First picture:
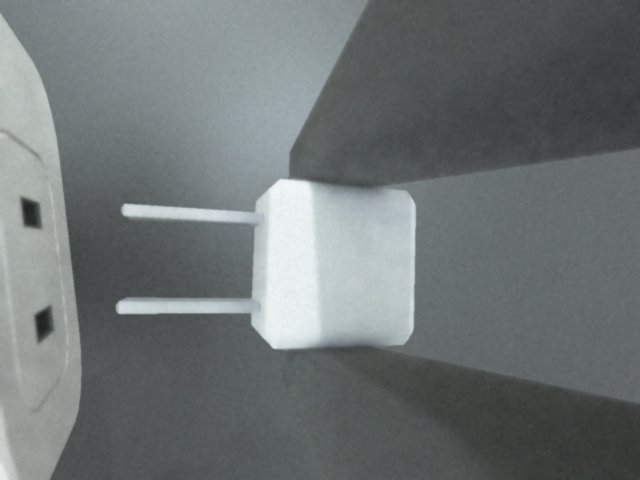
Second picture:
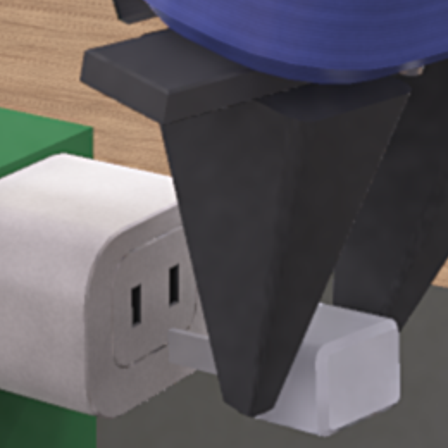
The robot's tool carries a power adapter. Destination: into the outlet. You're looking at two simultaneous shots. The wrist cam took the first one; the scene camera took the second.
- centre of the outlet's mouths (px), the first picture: [38, 268]
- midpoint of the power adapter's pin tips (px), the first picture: [122, 258]
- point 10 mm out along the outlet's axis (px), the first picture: [132, 258]
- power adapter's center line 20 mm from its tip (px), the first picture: [267, 262]
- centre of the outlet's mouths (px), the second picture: [155, 295]
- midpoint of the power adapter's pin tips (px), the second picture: [192, 336]
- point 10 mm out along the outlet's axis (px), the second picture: [199, 306]
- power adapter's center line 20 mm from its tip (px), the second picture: [273, 356]
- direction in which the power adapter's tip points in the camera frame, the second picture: [-0.71, -0.10, 0.69]
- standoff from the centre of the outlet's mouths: 8 mm
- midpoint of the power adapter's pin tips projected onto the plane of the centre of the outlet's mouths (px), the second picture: [155, 326]
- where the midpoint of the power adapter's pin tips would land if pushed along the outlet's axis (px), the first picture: [51, 265]
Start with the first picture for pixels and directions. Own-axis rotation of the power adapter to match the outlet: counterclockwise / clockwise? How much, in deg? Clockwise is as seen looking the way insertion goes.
2° counterclockwise
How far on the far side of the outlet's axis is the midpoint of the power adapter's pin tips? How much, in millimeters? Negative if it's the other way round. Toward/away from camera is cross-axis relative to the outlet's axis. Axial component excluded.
6
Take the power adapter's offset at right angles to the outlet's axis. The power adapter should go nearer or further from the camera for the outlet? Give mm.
Nearer, 6 mm.
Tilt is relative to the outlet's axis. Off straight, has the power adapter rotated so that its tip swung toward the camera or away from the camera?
Away from the camera
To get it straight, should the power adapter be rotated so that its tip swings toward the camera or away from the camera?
Toward the camera
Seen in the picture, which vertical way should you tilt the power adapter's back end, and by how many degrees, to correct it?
Up, 8°
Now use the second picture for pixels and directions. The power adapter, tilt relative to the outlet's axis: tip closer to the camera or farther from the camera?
farther
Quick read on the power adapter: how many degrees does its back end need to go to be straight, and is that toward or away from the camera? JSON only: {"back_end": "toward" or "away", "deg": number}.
{"back_end": "away", "deg": 10}
